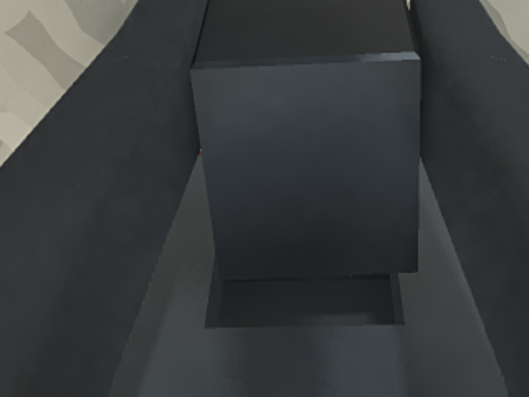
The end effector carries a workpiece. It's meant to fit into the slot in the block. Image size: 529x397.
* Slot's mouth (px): (304, 273)
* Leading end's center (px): (318, 231)
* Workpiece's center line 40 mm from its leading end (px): (305, 30)
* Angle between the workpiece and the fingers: 90.3°
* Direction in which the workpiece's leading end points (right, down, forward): [0.05, 0.88, 0.47]
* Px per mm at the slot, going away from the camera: 3.9
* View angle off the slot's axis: 45.5°
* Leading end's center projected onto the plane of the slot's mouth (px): (319, 288)
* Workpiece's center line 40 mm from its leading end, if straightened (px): (313, 30)
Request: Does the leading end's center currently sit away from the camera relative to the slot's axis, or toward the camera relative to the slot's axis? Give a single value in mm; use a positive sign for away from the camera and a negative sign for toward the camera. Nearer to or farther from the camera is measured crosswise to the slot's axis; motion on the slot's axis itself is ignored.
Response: -3.9
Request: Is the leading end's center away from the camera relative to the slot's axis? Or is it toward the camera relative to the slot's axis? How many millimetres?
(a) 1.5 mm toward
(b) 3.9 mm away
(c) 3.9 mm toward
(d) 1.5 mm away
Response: c
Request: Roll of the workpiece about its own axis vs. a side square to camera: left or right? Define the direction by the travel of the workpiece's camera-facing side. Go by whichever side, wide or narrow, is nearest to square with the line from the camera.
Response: Left
